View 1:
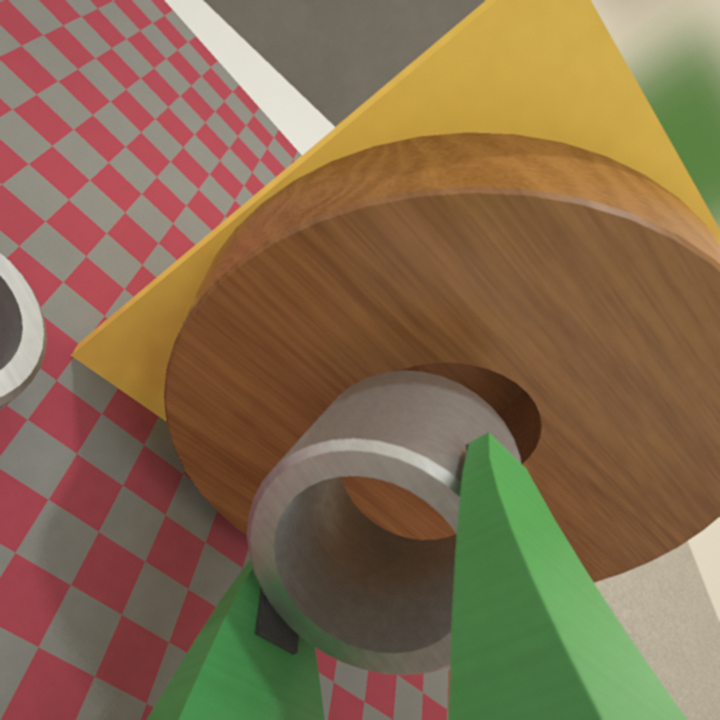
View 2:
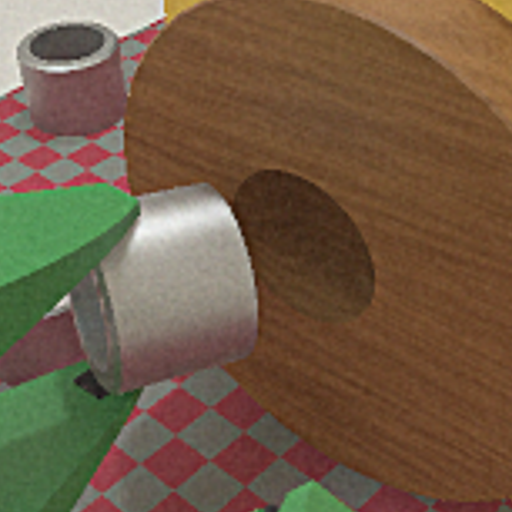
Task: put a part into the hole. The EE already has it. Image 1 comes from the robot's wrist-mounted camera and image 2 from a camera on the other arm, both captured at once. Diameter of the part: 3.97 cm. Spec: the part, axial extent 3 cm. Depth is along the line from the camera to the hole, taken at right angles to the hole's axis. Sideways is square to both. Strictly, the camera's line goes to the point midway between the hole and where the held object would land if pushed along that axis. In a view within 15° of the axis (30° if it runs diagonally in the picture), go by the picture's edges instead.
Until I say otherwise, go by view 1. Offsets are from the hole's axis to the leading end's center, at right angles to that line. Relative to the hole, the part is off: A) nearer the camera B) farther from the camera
A
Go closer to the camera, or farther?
Farther.
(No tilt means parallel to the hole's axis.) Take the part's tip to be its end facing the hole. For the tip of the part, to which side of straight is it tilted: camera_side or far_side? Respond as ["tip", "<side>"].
["tip", "far_side"]
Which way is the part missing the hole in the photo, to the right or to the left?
It's missing it to the left.
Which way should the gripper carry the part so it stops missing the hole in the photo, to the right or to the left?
It should carry it to the right.
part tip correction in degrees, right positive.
-11
